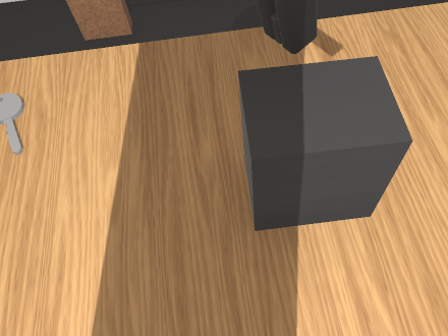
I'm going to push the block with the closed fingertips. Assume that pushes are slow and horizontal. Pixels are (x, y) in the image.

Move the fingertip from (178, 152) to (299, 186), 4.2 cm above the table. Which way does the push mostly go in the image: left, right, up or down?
right

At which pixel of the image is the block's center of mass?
(310, 151)

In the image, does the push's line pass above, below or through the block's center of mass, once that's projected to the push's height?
Below it

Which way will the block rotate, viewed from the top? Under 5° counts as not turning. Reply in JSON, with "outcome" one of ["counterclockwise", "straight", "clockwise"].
{"outcome": "counterclockwise"}
